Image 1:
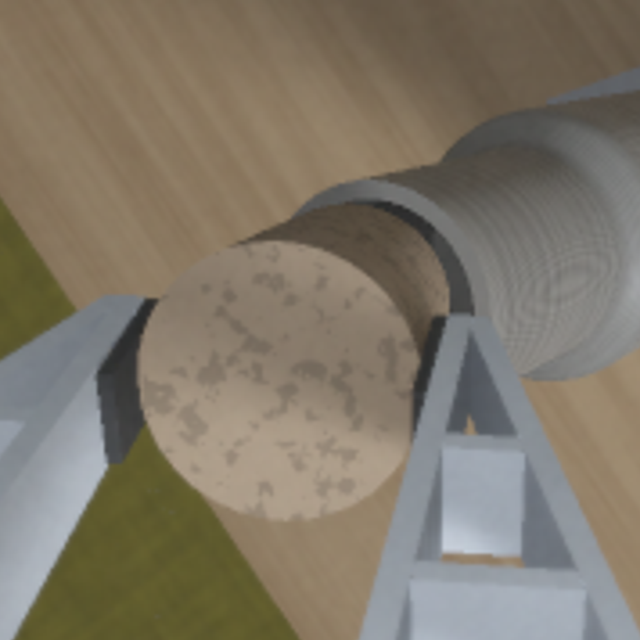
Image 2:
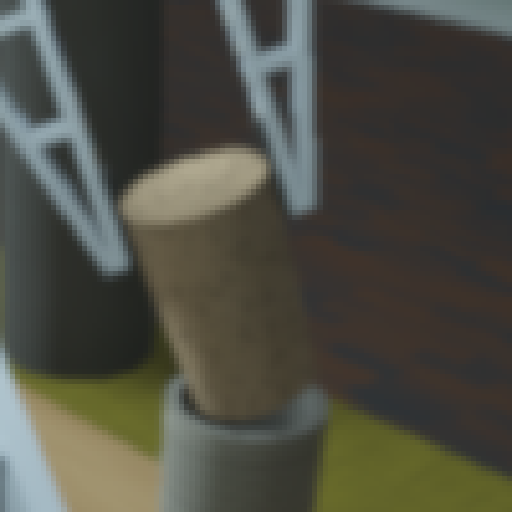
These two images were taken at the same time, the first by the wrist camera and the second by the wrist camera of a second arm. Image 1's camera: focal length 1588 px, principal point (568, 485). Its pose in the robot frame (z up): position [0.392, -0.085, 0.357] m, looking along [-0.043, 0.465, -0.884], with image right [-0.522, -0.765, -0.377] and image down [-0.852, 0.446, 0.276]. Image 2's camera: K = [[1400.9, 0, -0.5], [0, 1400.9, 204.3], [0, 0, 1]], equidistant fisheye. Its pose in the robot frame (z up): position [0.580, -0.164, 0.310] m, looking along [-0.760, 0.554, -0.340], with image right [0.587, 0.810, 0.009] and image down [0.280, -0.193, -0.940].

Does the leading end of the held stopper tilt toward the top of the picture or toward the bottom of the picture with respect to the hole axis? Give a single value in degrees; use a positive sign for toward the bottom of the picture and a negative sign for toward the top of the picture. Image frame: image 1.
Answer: -7

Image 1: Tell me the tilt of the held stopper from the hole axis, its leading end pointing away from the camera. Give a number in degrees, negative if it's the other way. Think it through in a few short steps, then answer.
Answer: Leading end at (351, 303)
30 mm back along its center line: (304, 356)
If it were straight, that would be at (211, 352)
The difference has a component of 75.5 px nearer to the camera
At about 7.76 px/mm, that's 75.5 / 7.76 = 9.7 mm
Its back end leans asin(9.7 / 30) = 19° that way, so its leading end points further from the camera
Answer: 19

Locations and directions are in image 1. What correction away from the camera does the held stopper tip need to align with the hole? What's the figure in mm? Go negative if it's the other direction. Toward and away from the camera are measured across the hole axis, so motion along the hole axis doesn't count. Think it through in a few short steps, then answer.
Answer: Image 1: leading end at (351, 303), hole at (376, 308)
Image 2: leading end at (256, 382), hole at (247, 399)
Let g be the gap along the axis, d the offset away from image 1's camera, and s the offset downward in image 1
s ≈ -1.6 mm
In image 1 it looks 2.7 mm out along the axis: 0.51 g + 0.86 d + 0.01 s = 2.7
In image 2 it looks 3.4 mm out along the axis: 0.89 g + 0.26 d + 0.38 s = 3.4
Solving: g = 4.3 mm, d = 0.6 mm
Answer: -0.6
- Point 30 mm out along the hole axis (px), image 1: (243, 357)
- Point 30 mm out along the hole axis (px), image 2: (260, 257)
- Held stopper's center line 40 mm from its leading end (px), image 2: (198, 199)
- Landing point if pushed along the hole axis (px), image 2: (254, 402)
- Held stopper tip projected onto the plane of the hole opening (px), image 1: (368, 297)

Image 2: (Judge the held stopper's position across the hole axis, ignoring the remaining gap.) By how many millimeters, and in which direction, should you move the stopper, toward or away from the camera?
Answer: 1.0 mm away from the camera

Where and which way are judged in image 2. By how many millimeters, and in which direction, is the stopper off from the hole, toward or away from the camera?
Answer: 1.0 mm toward the camera
